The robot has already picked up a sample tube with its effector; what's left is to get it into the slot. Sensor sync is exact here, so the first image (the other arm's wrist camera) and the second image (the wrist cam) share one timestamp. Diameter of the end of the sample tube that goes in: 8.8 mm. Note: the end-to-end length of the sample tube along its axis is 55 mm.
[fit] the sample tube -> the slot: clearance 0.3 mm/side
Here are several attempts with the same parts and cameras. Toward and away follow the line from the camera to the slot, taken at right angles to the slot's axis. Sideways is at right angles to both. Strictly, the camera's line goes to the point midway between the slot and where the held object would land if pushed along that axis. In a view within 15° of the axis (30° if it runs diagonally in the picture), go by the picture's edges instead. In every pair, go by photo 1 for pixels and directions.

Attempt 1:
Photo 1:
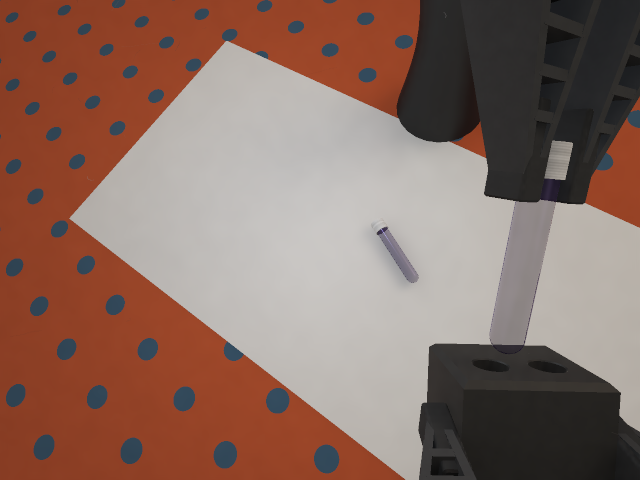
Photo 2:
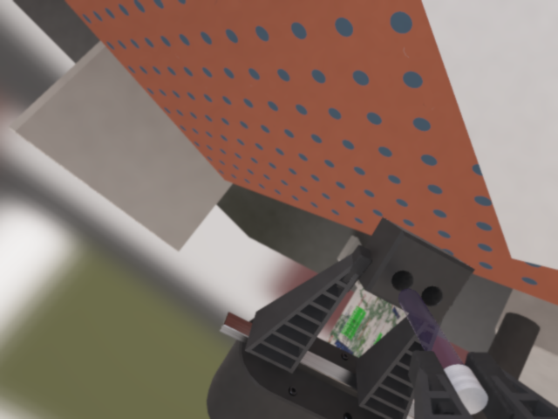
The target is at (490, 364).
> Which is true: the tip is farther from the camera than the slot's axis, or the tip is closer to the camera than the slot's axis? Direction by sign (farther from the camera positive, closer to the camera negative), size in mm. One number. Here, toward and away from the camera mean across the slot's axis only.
-2.4
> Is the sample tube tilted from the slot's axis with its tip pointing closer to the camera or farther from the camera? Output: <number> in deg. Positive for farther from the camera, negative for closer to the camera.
6

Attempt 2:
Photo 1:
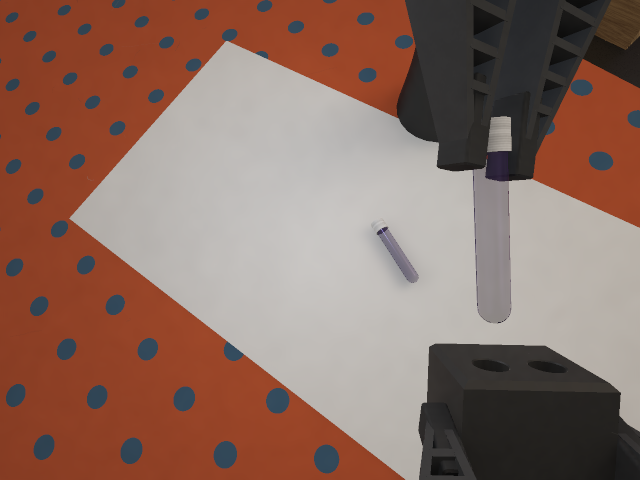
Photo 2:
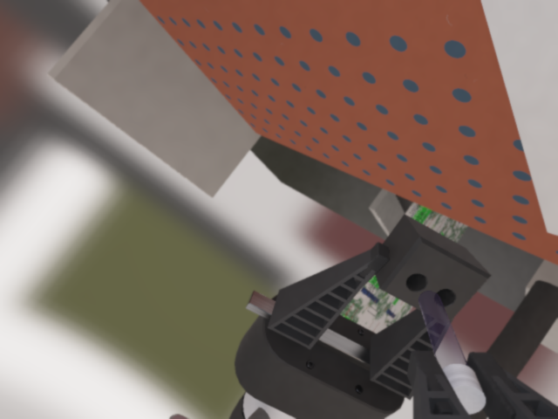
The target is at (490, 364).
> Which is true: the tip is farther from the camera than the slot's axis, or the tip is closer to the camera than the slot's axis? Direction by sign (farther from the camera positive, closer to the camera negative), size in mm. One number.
1.5
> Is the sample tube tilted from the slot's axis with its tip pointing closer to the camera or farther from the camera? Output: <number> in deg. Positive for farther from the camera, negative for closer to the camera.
4

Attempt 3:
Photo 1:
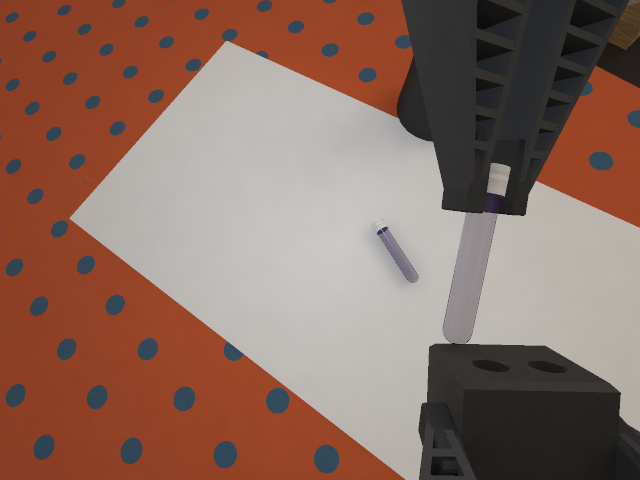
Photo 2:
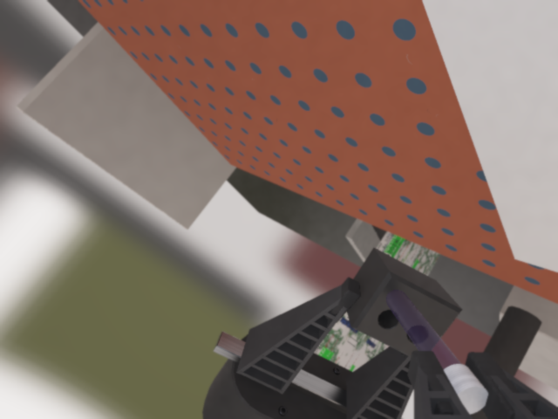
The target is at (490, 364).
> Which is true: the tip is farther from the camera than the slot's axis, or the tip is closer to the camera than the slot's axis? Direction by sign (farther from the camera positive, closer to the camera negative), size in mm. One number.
8.9

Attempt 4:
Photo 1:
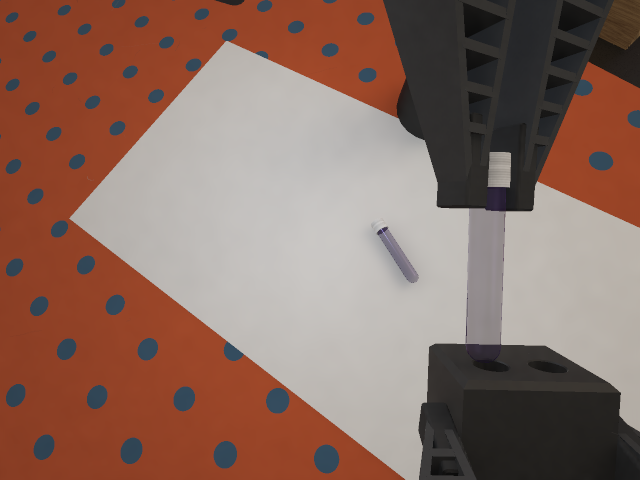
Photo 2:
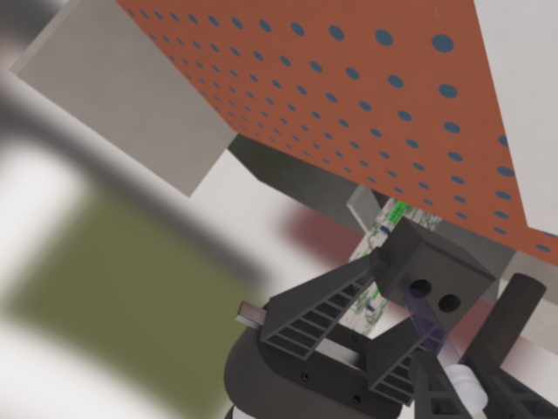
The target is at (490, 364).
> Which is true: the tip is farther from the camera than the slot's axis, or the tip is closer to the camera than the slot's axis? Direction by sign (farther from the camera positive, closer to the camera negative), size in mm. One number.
-4.5
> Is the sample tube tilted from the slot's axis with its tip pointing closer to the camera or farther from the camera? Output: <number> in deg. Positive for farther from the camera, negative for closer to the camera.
1
